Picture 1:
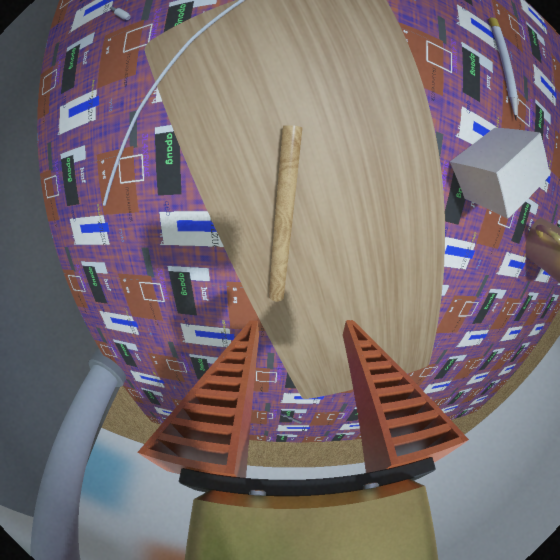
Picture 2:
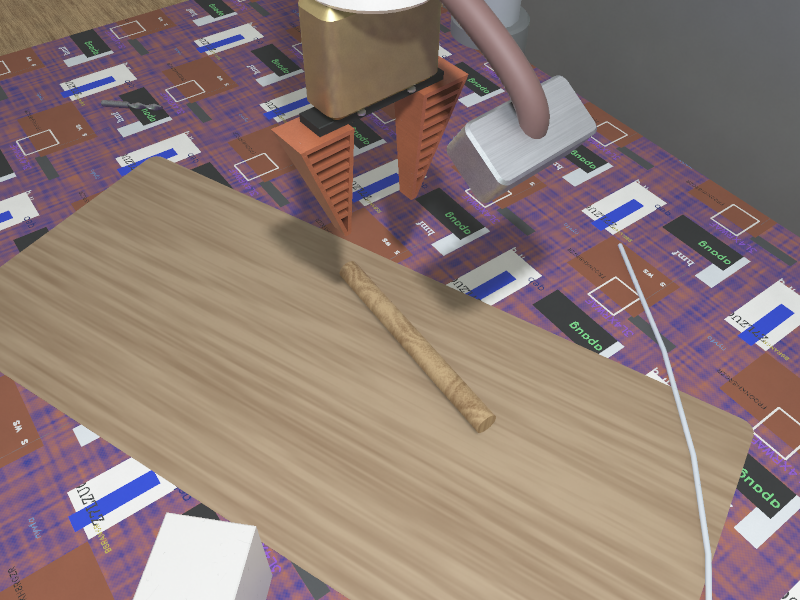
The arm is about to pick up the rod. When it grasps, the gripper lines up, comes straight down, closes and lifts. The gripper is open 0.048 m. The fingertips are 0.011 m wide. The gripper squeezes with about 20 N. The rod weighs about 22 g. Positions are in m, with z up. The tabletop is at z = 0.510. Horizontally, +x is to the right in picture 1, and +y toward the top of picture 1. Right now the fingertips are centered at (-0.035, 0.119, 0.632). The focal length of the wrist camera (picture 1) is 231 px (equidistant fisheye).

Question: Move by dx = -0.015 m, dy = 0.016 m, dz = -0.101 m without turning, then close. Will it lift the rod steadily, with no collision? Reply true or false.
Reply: false

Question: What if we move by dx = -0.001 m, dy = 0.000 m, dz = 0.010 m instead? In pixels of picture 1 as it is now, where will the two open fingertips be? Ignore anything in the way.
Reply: (254, 341) and (345, 340)

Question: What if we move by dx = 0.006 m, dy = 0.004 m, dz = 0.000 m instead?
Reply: (268, 322) and (355, 321)
